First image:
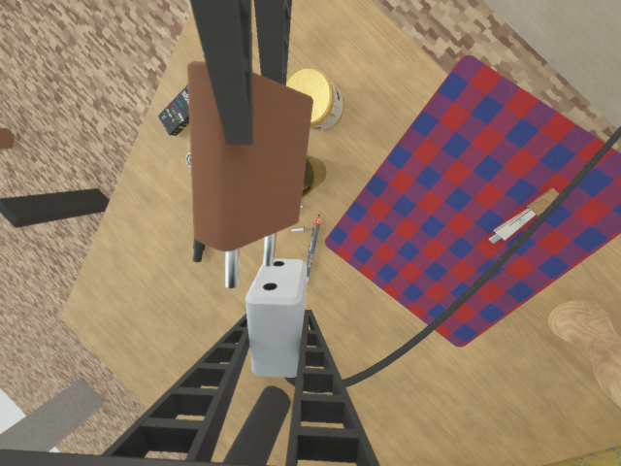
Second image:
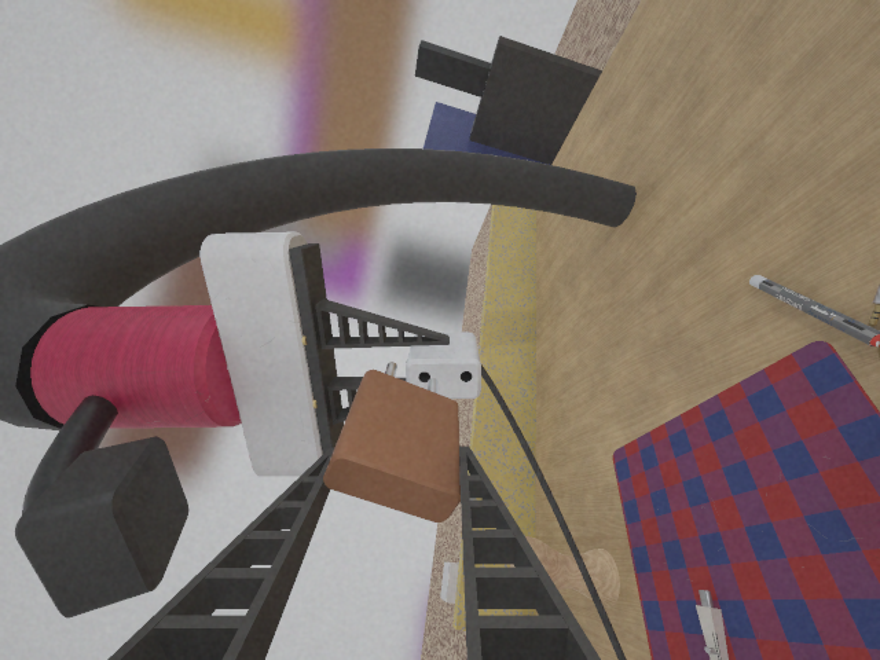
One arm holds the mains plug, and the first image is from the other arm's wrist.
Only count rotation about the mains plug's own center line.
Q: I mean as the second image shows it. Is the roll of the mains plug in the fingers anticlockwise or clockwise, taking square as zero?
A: clockwise
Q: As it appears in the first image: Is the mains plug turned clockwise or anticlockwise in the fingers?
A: clockwise
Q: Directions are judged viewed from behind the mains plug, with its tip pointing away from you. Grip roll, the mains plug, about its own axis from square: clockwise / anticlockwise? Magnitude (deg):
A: clockwise, 26 deg
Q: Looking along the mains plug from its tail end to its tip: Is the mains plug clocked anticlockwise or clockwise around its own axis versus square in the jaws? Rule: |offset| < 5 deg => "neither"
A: clockwise
